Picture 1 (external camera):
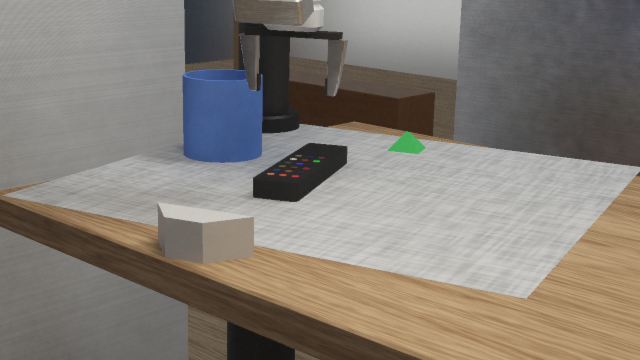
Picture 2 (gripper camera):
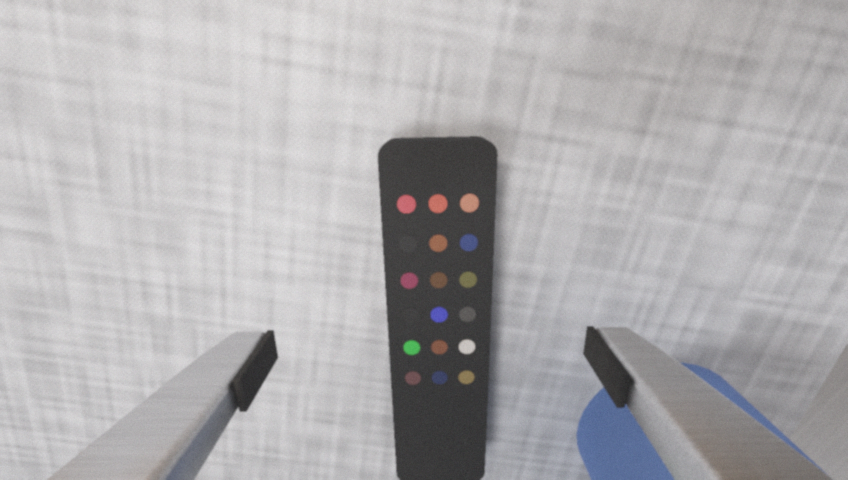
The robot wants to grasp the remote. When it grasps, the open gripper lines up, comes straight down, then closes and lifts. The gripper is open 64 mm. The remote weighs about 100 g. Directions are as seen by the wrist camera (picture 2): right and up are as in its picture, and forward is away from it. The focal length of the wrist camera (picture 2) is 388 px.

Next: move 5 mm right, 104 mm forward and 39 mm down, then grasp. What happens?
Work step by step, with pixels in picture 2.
Open fingertips: (370, 367) and (504, 366)
Their height above the table: 7 mm
Way in: clear.
The fingers overlap it by 11 mm from their tips.
Width at the pads: 43 mm
Once gripped, the pads press on it head-on.
Weight: about 100 g
Center of mass: (438, 327), 22 mm horizontally from the middle of where it's gripped
The pads can hold that.
Answer: It's held firmly, and lifts cleanly.

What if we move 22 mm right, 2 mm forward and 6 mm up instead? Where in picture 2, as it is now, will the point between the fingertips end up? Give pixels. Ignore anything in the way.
(535, 312)

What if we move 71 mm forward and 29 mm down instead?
(427, 368)

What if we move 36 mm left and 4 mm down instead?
(257, 360)
